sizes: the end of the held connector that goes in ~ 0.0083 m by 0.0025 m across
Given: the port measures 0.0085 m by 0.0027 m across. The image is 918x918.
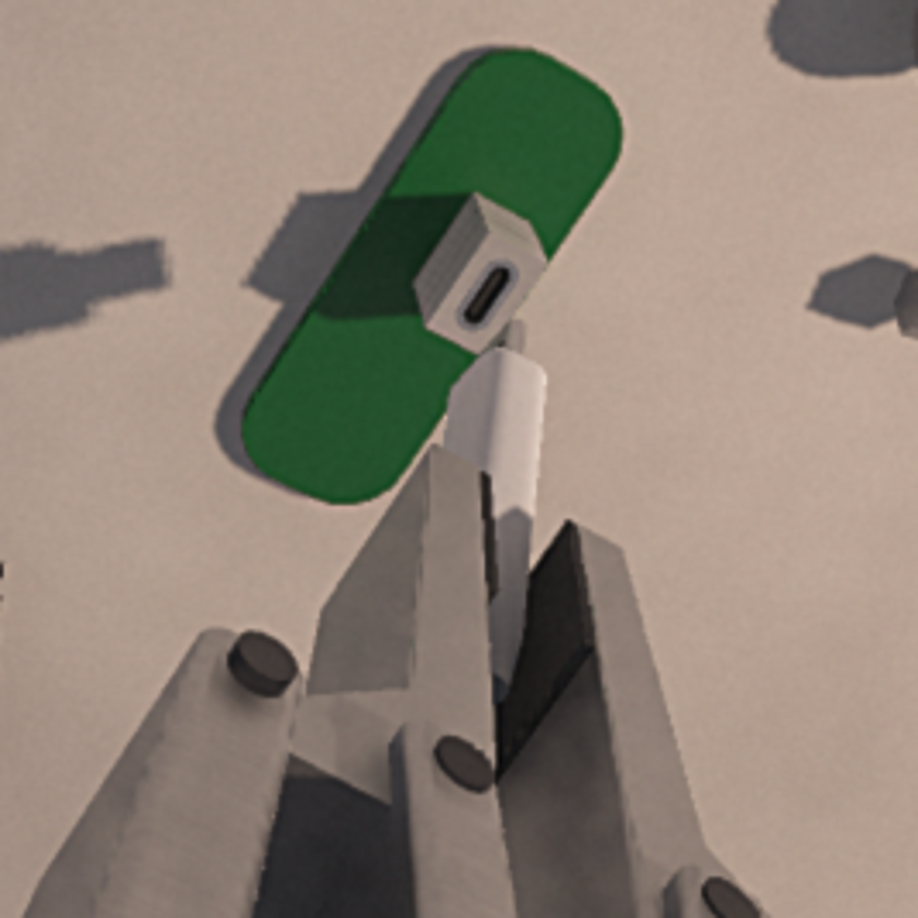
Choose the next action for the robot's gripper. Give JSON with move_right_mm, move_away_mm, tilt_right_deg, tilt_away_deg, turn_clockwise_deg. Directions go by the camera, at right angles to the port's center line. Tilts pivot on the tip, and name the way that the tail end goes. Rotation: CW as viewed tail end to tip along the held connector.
{"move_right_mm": 0.0, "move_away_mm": -0.1, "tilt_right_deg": 18, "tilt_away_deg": -11, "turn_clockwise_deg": 2}
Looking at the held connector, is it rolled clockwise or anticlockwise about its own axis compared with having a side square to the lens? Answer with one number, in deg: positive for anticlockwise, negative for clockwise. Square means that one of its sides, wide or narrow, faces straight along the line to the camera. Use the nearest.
-27
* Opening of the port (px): [487, 295]
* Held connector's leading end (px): [503, 340]
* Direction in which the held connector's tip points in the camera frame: [0.12, -0.57, 0.81]
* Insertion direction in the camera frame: [-0.13, -0.33, 0.93]
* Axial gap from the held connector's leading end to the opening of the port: 12 mm
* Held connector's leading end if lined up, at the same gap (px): [503, 339]
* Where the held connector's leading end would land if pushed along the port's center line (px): [487, 296]
